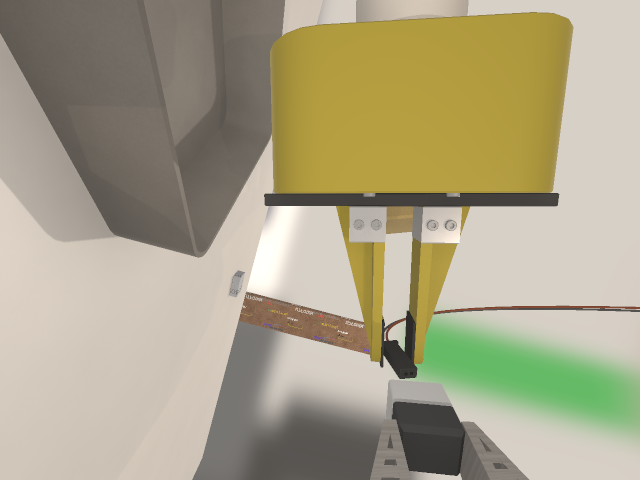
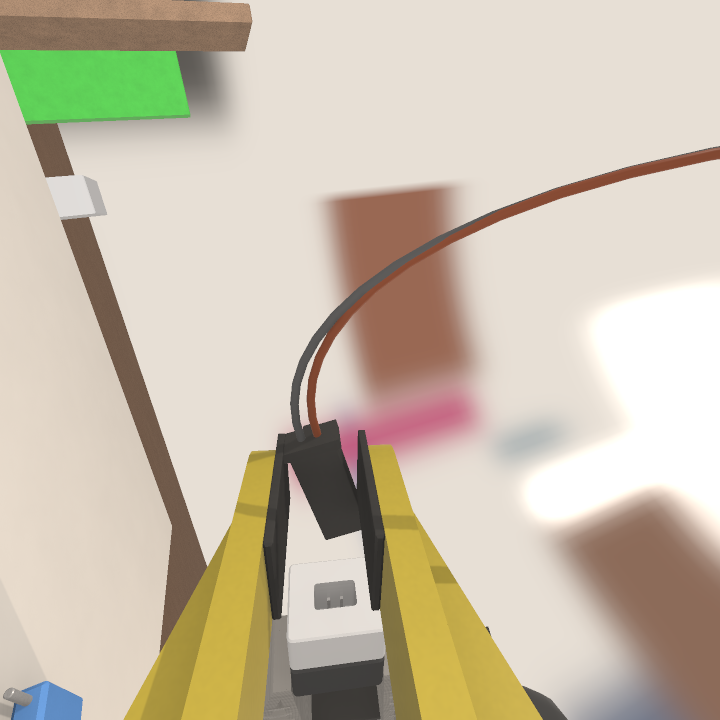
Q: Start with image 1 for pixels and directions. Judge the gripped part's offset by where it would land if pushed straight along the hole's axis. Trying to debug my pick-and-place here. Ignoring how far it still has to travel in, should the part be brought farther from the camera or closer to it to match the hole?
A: Closer
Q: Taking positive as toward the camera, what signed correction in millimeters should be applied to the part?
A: +2.7 mm
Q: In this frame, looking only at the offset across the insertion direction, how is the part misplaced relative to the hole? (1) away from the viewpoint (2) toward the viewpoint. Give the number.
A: 1
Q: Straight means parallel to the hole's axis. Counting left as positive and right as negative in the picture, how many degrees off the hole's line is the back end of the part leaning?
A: 14°
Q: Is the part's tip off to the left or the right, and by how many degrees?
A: The right, 14°
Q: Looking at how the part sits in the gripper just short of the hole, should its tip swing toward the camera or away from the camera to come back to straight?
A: Its tip should swing 6° toward the camera.
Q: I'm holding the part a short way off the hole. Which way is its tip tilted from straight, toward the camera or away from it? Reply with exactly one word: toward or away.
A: away
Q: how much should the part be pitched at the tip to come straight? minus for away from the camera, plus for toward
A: +6°
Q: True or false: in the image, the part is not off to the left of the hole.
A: True
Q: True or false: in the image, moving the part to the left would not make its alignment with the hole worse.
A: True
